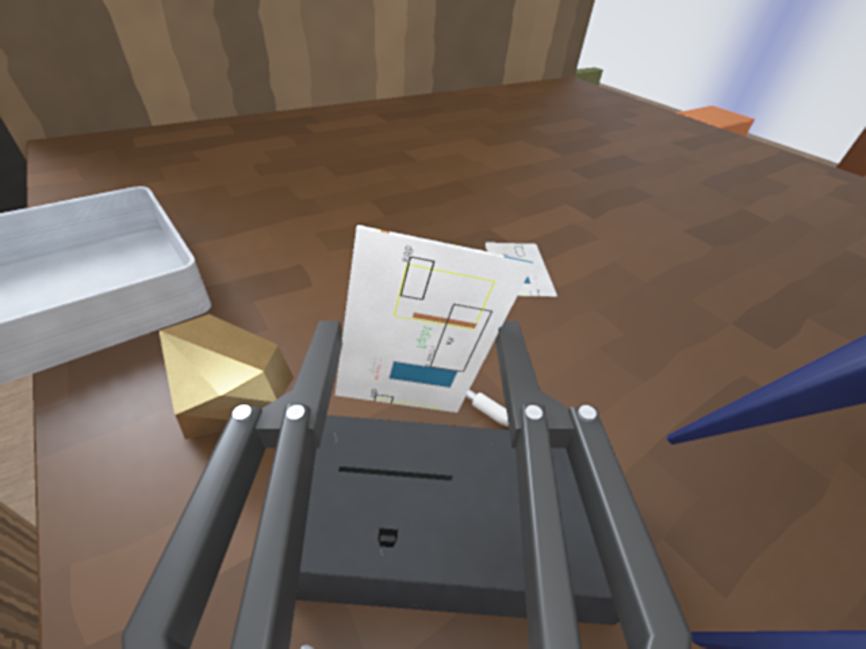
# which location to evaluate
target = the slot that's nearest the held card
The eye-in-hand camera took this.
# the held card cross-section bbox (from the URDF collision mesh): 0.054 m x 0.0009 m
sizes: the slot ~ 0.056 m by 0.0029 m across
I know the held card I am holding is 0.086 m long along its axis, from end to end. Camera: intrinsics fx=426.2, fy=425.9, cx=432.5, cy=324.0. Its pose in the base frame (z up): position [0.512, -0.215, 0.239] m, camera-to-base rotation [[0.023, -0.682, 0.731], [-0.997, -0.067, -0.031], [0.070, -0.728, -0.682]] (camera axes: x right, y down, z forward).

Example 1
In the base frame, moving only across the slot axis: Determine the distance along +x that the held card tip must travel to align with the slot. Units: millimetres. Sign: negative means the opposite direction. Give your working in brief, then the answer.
Move right ≈ -0.2 mm, along [0.07, -1.00, 0.00]
Move farther from the camera ≈ -9.5 mm, along [1.00, 0.07, 0.00]
x: -0.2 × 0.07 + -9.5 × 1.0 = -9.5 mm
Final answer: -9.5
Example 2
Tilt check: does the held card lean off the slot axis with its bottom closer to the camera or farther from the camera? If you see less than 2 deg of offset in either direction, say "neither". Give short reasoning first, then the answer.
Bottom at (397, 403)
50 mm back along its center line: (422, 326)
If it were straight, that would be at (399, 319)
The difference has a component of 5.2 px closer to the camera
At about 1.91 px/mm, that's 5.2 / 1.91 = 2.7 mm
Its top leans asin(2.7 / 50) = 3° that way, so its bottom points farther from the camera
Final answer: farther
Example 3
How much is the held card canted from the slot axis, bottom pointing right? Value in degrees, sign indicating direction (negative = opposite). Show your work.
Bottom at (397, 403)
50 mm back along its center line: (422, 326)
If it were straight, that would be at (399, 319)
The difference has a component of 22.9 px right
At about 2.81 px/mm, that's 22.9 / 2.81 = 8.1 mm
Its top leans asin(8.1 / 50) = 9° that way, so its bottom points left
Final answer: -9
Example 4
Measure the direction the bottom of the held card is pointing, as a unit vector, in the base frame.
[0.04, 0.17, -0.99]
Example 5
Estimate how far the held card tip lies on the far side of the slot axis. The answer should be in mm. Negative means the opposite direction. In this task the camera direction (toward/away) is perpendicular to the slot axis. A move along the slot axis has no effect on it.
+9.5
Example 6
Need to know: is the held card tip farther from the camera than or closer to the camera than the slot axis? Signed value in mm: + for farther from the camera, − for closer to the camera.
+9.5
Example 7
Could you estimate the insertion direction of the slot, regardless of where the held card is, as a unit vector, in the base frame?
[0.00, 0.00, -1.00]
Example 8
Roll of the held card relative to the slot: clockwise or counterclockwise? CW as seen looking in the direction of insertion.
counterclockwise
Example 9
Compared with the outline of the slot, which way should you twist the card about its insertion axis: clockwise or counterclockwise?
Twist it clockwise.
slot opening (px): (395, 473)
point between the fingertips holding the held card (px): (419, 331)
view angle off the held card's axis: 34 deg
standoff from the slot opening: 44.4 mm
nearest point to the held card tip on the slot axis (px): (396, 422)
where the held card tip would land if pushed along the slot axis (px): (396, 455)
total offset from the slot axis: 9.5 mm
